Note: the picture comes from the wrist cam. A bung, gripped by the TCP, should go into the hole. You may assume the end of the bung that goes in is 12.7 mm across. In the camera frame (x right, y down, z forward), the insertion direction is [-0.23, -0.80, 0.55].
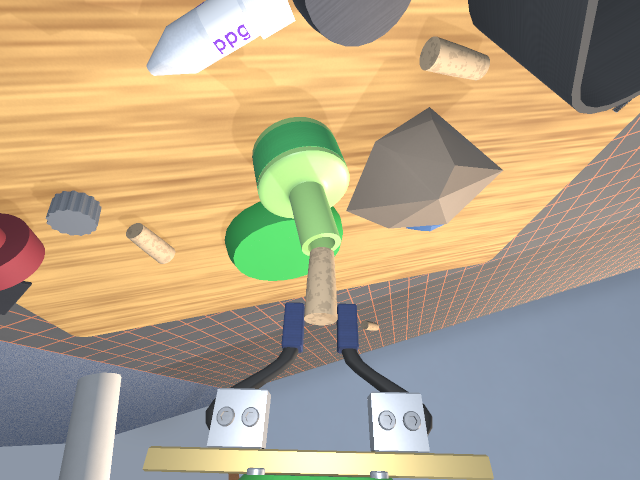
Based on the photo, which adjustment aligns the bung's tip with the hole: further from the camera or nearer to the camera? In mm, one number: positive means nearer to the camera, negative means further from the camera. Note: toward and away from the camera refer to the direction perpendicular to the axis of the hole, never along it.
2.2
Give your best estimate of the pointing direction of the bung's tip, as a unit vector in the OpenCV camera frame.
[0.02, -0.81, 0.58]
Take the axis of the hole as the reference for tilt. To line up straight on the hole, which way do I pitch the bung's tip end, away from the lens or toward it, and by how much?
Toward the lens, 3°
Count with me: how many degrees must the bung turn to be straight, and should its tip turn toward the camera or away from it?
3 degrees, toward the camera.
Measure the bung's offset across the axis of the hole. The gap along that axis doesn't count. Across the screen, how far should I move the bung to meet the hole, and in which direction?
0.9 mm to the right
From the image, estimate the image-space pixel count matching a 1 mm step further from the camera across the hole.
1.2
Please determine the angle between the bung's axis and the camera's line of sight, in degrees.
57°
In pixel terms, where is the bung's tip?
(322, 253)
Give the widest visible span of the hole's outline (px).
28 px
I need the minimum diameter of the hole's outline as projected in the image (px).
15 px
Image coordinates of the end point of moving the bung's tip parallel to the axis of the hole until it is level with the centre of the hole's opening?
(320, 248)
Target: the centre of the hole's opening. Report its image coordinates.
(321, 245)
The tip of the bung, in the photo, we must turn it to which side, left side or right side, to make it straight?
left
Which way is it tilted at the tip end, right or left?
right
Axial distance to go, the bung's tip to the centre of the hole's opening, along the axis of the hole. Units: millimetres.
3.0 mm
